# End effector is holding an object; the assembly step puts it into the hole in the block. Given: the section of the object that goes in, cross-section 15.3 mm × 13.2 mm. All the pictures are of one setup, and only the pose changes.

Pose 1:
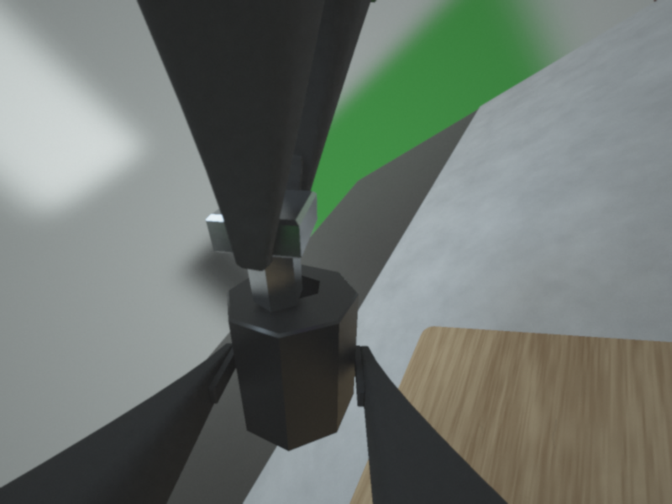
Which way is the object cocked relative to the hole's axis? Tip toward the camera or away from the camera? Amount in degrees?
Away, 9°
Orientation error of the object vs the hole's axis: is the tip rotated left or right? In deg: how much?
Right, 2°
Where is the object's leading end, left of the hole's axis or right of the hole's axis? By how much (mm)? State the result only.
Left, 6 mm
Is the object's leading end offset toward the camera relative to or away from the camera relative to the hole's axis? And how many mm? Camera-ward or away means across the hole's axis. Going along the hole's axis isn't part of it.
Toward, 7 mm

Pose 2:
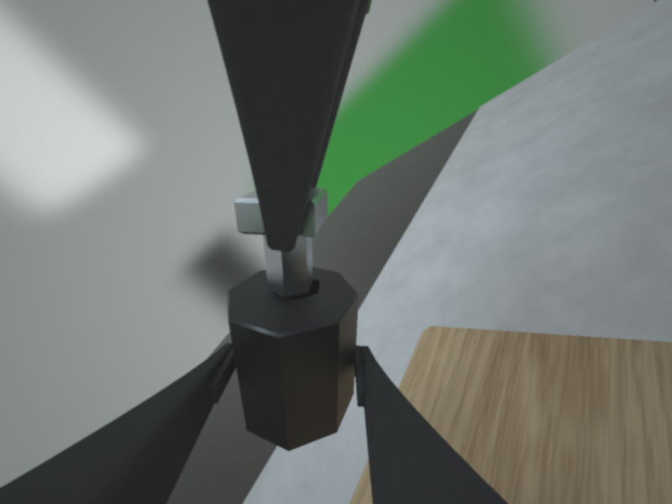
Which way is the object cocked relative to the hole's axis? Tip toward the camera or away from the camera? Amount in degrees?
0°
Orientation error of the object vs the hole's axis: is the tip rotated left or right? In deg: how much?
0°
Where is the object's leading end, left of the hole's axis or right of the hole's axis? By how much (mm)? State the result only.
Left, 2 mm
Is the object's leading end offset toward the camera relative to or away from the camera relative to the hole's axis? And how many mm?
Toward, 1 mm

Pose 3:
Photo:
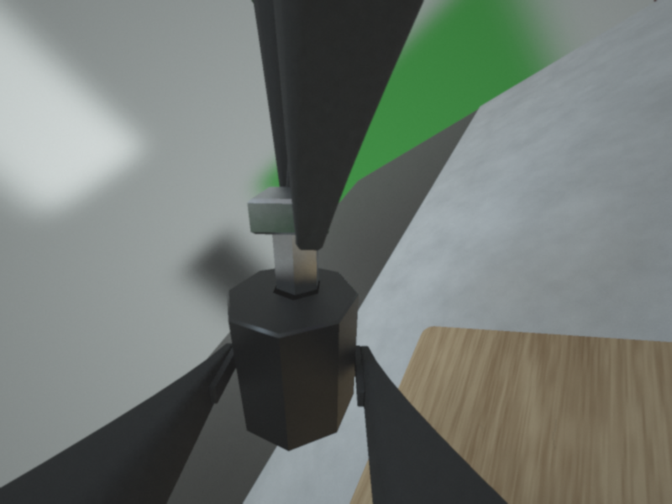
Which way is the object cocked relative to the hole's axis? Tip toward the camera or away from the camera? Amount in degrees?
0°
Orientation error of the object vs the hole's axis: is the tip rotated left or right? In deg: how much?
0°
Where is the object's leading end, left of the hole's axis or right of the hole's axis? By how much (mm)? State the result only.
0 mm
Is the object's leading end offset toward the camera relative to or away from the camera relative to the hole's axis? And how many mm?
0 mm

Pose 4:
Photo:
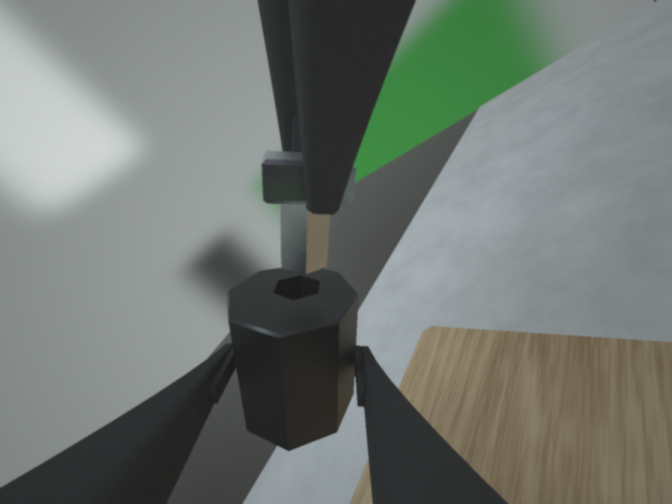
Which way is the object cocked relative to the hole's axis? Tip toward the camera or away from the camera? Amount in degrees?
Away, 3°
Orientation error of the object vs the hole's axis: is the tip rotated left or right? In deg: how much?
Left, 3°
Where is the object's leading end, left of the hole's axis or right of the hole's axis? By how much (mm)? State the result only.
Right, 2 mm
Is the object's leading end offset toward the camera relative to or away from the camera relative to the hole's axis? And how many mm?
Toward, 6 mm

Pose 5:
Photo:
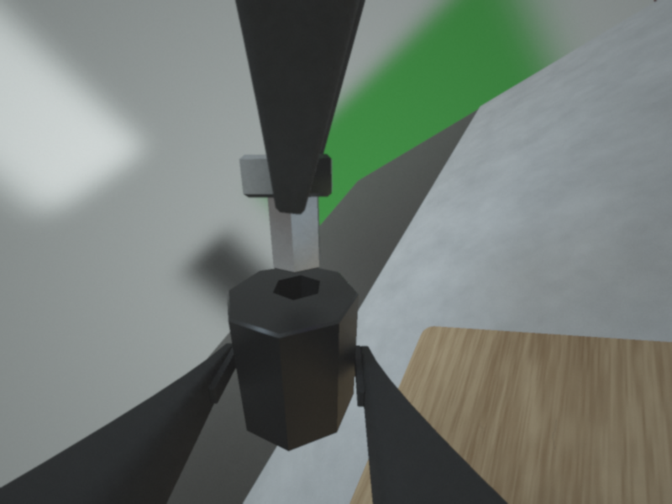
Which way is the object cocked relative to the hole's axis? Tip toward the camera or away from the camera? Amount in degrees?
Toward, 5°
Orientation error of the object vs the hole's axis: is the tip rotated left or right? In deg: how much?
Right, 1°
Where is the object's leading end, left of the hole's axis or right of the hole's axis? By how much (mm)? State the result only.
Right, 1 mm
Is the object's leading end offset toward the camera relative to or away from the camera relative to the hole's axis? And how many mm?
Toward, 7 mm

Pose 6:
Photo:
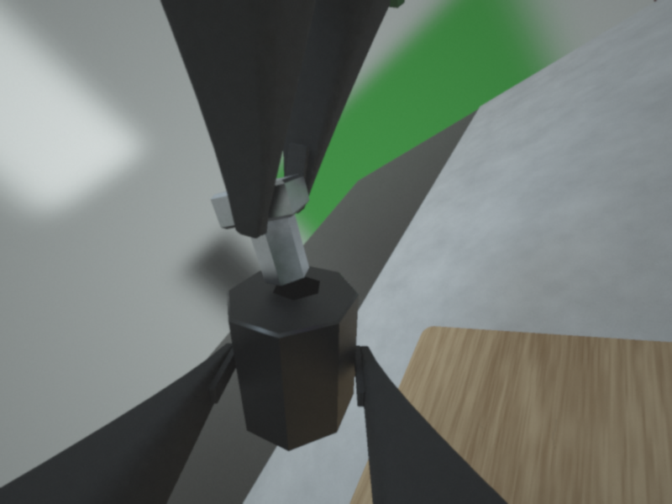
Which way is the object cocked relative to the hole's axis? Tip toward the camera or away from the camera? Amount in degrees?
Toward, 5°
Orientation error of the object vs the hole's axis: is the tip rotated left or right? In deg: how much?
Right, 12°
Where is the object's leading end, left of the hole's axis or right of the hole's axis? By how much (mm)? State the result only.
Left, 3 mm

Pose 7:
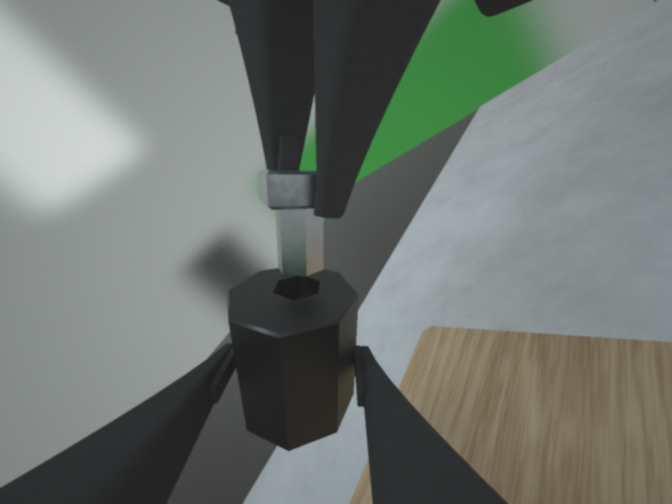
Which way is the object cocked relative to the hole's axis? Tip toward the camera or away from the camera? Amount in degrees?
Toward, 6°
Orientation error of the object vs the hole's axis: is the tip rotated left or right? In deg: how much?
Left, 1°
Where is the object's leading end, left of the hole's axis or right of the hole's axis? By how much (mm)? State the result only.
Right, 1 mm
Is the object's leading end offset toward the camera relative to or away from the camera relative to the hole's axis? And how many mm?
Toward, 1 mm

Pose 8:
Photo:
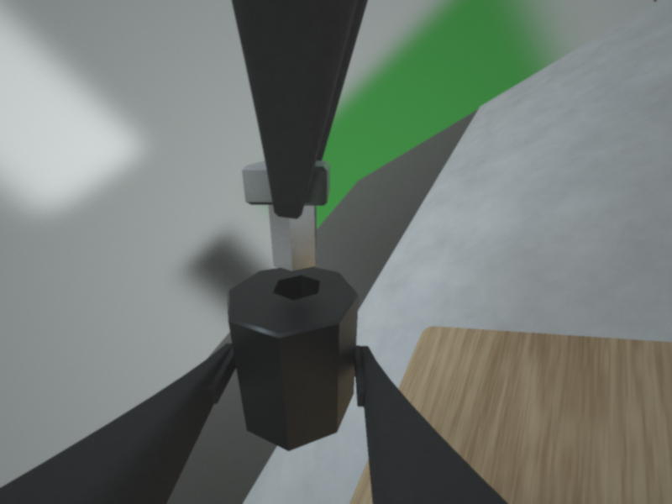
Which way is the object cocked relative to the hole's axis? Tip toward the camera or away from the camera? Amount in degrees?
0°
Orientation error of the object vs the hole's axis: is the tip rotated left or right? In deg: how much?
0°
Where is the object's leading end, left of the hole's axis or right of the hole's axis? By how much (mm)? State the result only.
0 mm
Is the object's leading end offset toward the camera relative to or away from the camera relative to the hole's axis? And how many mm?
0 mm
